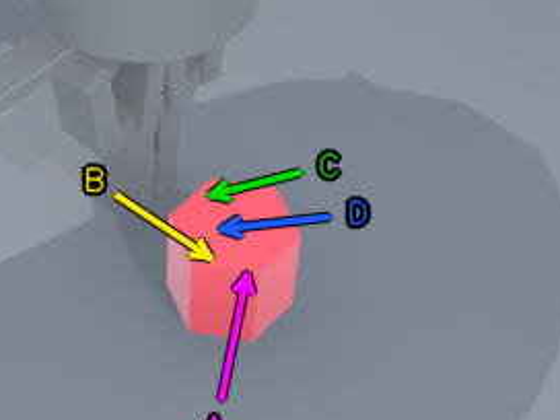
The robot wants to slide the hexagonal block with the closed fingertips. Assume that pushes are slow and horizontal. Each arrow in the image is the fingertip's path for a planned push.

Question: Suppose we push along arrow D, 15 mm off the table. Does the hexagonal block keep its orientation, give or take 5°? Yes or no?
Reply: No
